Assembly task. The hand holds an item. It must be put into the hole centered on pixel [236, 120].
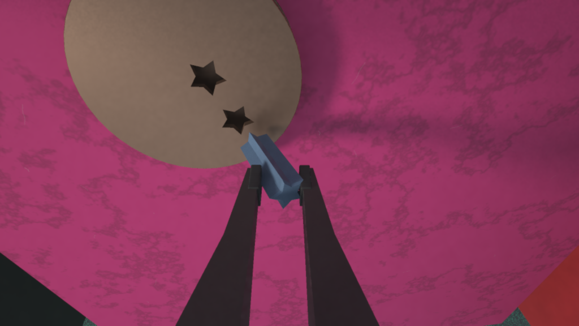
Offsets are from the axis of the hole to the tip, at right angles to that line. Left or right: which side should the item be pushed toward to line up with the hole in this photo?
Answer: left
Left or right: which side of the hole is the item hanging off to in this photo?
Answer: right
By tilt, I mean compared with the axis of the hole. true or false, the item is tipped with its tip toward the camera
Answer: false
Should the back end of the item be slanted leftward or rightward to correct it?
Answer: It should be slanted leftward.
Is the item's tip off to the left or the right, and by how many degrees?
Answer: The left, 17°
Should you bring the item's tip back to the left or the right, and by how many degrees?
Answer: The right, 17°
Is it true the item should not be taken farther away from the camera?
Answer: Yes
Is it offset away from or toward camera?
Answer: Away
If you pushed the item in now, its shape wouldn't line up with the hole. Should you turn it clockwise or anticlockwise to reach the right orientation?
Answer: Turn it anticlockwise.
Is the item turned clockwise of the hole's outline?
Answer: Yes.
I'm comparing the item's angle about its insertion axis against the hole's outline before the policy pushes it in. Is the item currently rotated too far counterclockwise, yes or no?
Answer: No.
